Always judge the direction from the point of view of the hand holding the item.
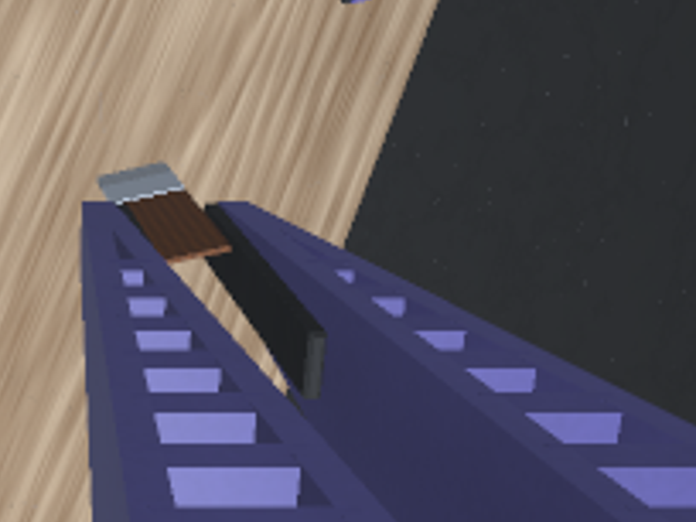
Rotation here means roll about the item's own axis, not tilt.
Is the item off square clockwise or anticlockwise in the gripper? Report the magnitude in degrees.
anticlockwise, 14°
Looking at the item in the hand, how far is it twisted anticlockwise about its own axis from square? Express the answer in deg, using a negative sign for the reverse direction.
+14
